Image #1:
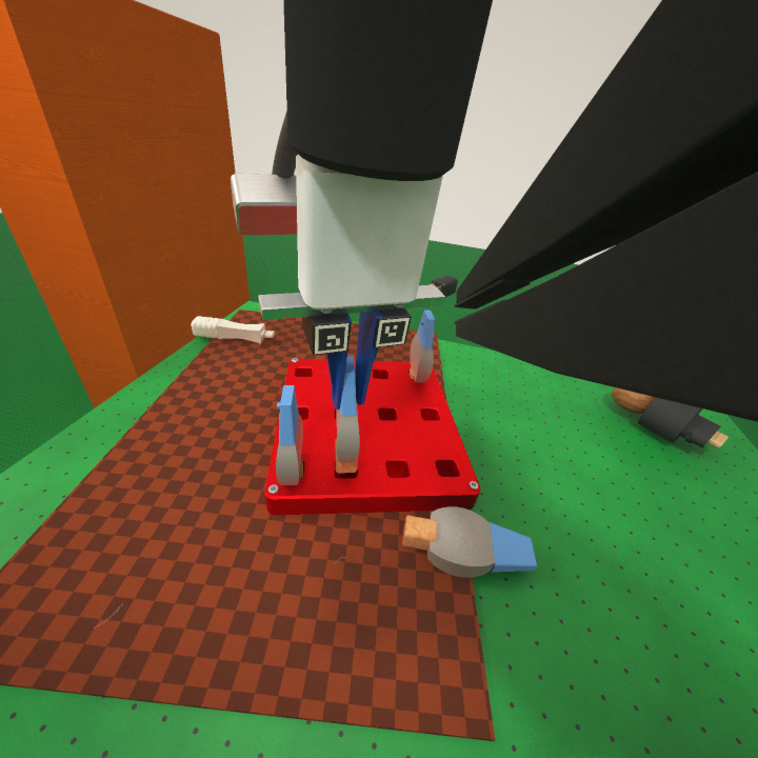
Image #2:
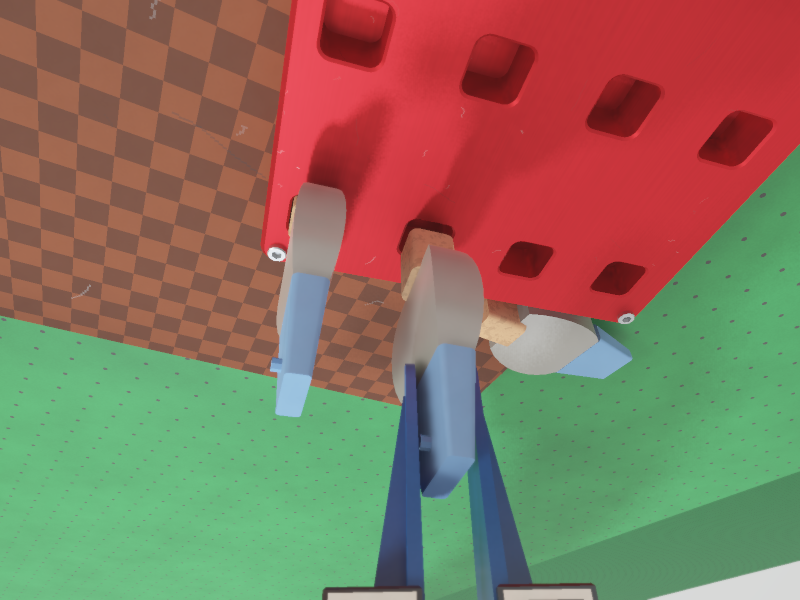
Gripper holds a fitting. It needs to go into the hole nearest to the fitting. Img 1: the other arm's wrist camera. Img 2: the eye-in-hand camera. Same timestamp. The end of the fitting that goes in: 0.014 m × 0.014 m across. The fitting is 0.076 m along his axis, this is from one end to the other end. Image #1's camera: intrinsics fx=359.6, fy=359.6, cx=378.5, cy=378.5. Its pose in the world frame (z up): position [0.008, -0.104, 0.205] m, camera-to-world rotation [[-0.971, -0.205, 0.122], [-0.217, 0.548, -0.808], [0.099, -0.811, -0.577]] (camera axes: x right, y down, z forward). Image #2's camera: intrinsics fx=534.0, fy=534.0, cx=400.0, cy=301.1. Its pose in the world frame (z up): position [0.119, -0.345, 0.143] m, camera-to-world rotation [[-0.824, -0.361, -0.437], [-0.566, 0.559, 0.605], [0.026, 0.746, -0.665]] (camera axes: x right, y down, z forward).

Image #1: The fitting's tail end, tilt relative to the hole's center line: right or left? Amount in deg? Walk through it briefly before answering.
Tip at (346, 465)
50 mm back along its center line: (347, 403)
If it were straight, that would be at (350, 406)
The difference has a component of 2.5 px left
At about 1.73 px/mm, that's 2.5 / 1.73 = 1.4 mm
Its tail end leans asin(1.4 / 50) = 2° that way, so its tip points right
=> 2° left
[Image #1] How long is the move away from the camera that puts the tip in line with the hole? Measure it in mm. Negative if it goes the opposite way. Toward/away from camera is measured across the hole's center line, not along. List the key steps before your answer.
Image #1: tip at (346, 465), hole at (345, 468)
Image #2: tip at (426, 248), hole at (425, 241)
Let g be the gap along the axis, d the offset away from image #1's camera, and s the offset to the right in image #1
s ≈ 0.0 mm
In image #1 it looks 2.2 mm out along the axis: 0.65 g + 0.76 d = 2.2
In image #2 it looks 2.1 mm out along the axis: 0.67 g - 0.67 d + 0.33 s = 2.1
Solving: g = 3.2 mm, d = 0.1 mm
=> -0.1
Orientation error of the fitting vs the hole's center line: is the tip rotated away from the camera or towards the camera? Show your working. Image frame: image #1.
If it were straight, the fitting would be seen about 41° from end-on
It's seen about 45° from end-on
Its tail end leans 45 - 41 = 4° away from the camera, so its tip points towards the camera
=> Towards
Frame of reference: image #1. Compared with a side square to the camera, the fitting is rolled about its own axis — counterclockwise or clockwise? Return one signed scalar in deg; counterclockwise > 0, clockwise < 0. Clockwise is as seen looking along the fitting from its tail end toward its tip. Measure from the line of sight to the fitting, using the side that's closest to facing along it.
3
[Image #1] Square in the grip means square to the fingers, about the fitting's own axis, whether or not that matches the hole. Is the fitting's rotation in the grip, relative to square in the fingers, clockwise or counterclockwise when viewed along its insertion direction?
Clockwise
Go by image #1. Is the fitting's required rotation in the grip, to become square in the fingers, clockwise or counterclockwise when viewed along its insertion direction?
Counterclockwise
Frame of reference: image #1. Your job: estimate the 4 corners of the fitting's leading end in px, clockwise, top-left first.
(335, 458), (355, 457), (356, 472), (335, 473)
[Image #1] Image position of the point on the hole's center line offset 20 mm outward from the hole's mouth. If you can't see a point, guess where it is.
(347, 447)
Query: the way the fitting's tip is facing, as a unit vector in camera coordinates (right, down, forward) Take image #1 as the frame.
[-0.07, 0.85, 0.52]
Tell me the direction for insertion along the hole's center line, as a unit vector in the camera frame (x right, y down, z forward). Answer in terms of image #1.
[-0.10, 0.81, 0.58]
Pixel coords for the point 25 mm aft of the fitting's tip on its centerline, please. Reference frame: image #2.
(431, 304)
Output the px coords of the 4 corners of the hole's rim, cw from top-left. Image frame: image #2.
(410, 218), (455, 228), (440, 262), (396, 253)
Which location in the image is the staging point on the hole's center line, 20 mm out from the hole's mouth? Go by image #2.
(429, 287)
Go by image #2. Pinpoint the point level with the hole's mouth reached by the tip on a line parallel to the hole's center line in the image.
(425, 241)
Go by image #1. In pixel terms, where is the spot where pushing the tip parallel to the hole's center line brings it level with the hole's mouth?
(345, 468)
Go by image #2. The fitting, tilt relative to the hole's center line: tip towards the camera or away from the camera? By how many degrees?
4° away
